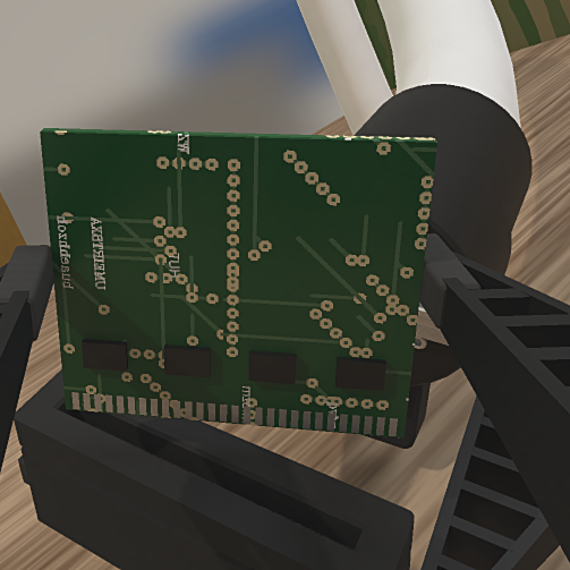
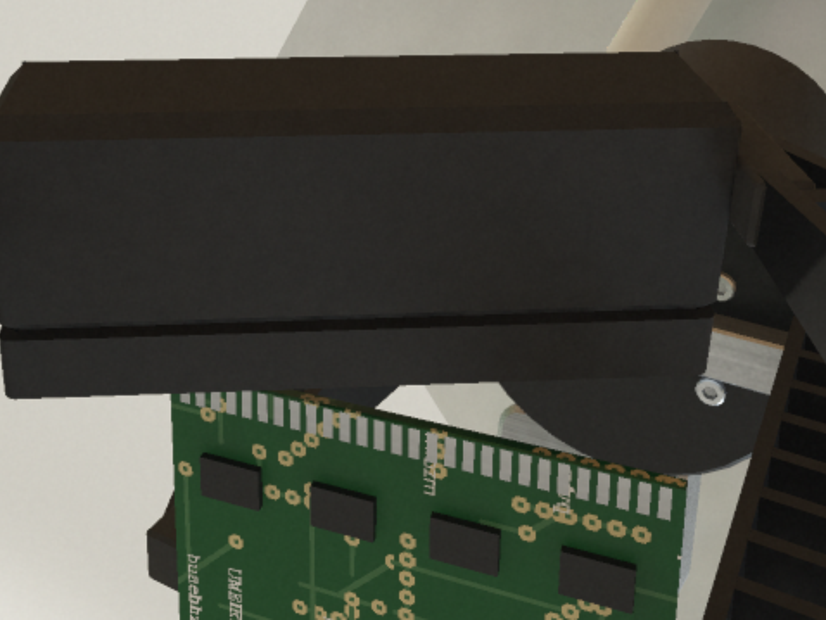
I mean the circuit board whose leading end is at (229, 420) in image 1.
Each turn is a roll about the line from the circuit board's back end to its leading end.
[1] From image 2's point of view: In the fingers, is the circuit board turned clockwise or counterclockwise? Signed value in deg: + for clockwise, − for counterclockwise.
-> -9.8
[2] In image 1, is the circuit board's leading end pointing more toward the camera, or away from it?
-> away
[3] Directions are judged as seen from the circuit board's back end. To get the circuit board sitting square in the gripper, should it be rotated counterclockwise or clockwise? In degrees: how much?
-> counterclockwise, 9.8°
